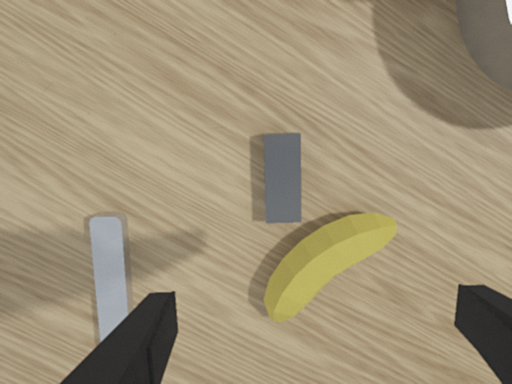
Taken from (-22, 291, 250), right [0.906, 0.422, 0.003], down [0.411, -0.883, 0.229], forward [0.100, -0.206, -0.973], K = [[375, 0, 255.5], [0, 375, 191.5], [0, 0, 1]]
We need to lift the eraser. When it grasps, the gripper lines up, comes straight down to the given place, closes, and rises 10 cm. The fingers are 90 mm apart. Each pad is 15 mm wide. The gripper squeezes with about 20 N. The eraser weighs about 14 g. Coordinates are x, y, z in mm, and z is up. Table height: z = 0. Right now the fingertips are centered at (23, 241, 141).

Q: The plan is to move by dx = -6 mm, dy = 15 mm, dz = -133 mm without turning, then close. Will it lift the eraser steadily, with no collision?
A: Yes

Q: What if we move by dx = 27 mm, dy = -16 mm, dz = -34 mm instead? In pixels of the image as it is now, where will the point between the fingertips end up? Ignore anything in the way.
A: (342, 319)

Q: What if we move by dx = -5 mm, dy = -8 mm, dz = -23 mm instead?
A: (284, 287)

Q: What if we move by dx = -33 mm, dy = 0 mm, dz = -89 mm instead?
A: (237, 199)
